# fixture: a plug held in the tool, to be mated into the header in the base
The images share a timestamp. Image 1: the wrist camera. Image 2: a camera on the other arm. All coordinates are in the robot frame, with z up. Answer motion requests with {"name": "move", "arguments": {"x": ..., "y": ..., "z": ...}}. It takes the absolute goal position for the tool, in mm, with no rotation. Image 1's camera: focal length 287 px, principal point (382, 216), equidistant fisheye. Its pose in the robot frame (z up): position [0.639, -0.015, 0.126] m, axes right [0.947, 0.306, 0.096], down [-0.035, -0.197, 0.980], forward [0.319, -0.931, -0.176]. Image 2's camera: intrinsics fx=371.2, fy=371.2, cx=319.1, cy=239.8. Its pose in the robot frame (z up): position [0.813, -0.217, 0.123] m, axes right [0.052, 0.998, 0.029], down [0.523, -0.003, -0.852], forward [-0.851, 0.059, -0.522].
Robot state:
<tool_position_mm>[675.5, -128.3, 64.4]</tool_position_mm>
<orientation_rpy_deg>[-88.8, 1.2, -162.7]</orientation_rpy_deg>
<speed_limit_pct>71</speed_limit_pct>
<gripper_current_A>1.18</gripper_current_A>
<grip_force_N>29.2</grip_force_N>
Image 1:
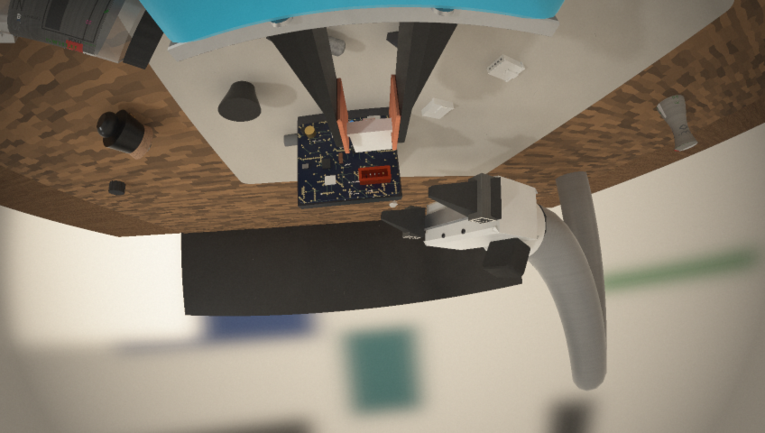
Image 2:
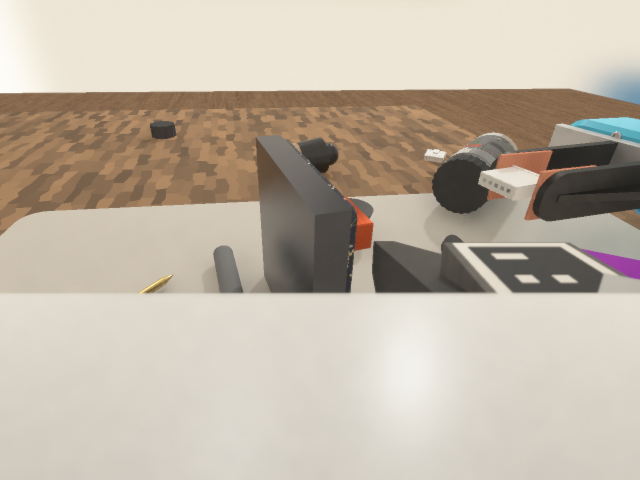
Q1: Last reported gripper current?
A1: 1.18 A
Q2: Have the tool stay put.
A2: {"name": "move", "arguments": {"x": 675.5, "y": -128.3, "z": 64.4}}
